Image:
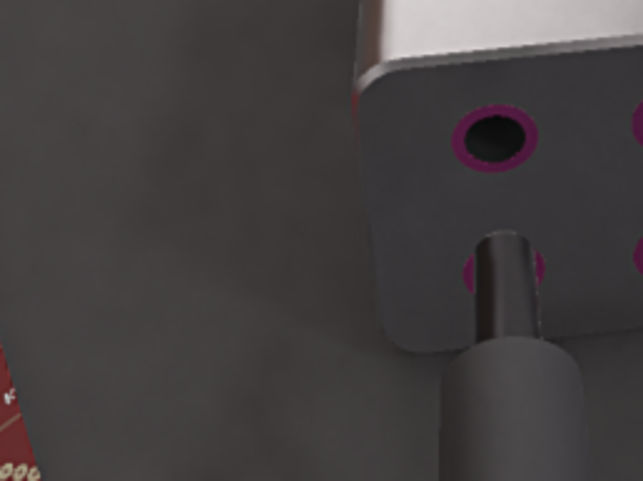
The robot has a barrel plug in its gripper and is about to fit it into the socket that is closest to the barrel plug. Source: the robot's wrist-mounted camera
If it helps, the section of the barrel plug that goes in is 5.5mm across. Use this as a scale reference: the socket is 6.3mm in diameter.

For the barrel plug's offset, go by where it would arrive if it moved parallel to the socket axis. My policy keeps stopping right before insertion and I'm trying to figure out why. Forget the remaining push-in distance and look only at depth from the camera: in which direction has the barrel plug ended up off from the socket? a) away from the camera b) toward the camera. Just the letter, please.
a
